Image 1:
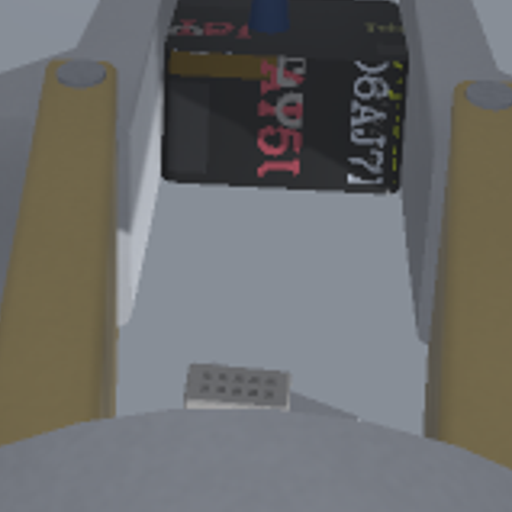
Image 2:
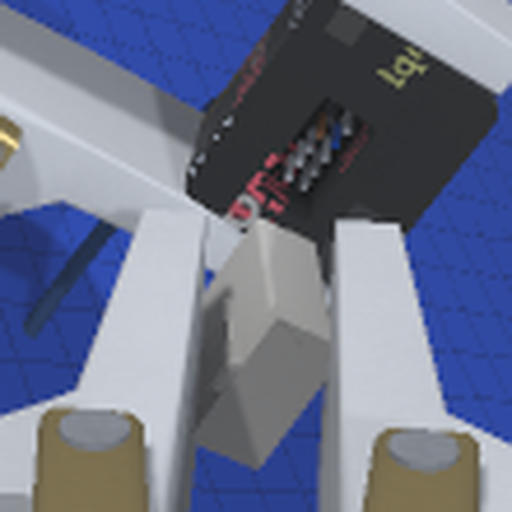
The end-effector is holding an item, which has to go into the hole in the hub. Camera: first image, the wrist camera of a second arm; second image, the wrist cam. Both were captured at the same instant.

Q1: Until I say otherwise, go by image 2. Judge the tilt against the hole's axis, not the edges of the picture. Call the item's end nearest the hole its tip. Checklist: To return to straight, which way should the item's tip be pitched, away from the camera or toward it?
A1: The tip should be pitched 6° away from the camera.

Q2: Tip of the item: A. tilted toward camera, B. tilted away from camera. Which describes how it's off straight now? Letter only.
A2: A

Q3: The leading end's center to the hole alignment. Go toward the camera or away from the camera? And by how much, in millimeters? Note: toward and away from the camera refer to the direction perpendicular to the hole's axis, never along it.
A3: away, 0.3 mm

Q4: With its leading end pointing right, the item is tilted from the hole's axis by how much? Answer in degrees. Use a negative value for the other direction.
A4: -10

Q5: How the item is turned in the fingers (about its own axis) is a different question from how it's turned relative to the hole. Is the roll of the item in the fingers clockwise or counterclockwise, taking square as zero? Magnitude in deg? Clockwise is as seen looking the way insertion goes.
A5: clockwise, 29°

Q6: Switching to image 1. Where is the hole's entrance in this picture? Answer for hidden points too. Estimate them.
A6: (263, 150)

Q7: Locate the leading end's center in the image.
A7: (238, 384)

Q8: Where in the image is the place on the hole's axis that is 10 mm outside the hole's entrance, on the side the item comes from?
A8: (260, 225)

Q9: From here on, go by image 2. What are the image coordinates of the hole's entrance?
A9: (316, 160)

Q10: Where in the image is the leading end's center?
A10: (250, 281)

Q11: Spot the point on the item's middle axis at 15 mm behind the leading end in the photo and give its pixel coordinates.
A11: (265, 381)

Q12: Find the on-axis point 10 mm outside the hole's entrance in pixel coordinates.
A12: (311, 200)

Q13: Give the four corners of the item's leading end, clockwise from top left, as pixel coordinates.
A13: (257, 214), (318, 243), (244, 345), (184, 318)

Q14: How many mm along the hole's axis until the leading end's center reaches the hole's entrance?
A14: 29.7 mm

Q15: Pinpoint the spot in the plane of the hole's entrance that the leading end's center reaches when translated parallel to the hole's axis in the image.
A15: (273, 151)

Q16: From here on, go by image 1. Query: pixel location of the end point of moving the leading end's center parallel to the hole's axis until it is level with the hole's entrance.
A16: (247, 164)

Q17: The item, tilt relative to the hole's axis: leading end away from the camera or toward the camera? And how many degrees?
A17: toward, 12°

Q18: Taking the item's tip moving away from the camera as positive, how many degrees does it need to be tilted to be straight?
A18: 12°
